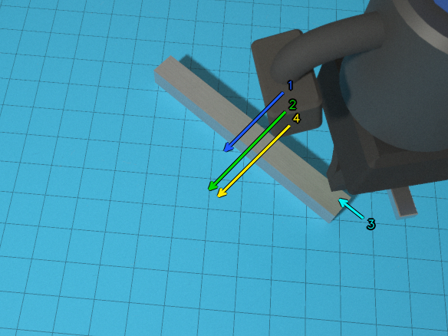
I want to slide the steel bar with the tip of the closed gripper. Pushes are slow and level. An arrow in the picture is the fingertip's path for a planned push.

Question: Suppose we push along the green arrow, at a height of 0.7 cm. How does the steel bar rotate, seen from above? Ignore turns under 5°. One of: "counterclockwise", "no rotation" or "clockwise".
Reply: clockwise
